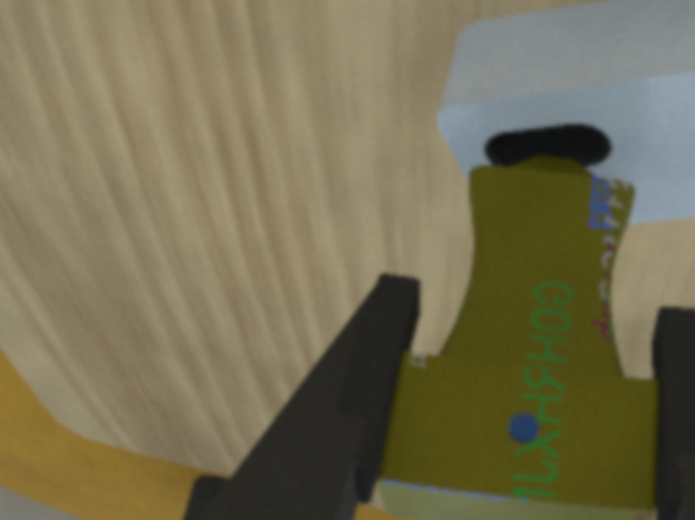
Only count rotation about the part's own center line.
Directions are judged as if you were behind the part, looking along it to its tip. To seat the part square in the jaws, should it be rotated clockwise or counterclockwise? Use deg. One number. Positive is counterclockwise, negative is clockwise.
0
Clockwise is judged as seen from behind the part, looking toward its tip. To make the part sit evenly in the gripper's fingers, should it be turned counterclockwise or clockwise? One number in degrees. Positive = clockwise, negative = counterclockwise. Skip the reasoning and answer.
0
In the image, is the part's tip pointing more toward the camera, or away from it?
Away
